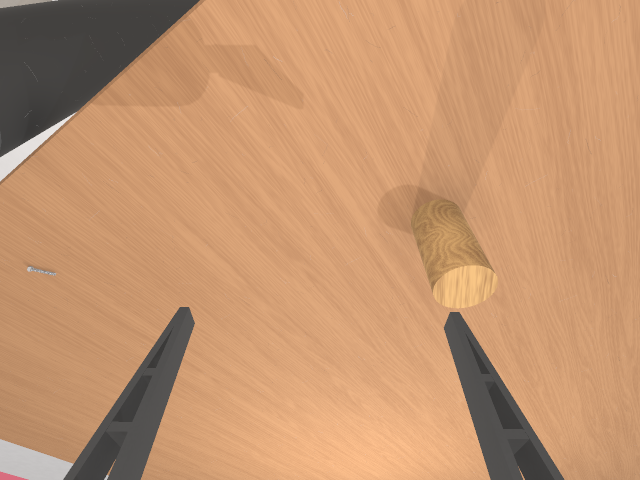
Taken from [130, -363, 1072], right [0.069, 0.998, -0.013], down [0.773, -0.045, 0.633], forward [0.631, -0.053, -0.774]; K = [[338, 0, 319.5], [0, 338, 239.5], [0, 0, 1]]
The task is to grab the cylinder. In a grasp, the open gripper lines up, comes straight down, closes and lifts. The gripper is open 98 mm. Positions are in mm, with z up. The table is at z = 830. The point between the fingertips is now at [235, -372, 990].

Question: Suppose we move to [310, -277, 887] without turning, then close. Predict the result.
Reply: It's held firmly, and lifts cleanly.

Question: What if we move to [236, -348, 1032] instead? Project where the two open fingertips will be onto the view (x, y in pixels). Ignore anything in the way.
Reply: [229, 433] and [571, 440]

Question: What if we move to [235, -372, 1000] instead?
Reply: [183, 338] and [454, 343]

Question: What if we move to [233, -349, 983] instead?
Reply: [252, 295] and [501, 299]
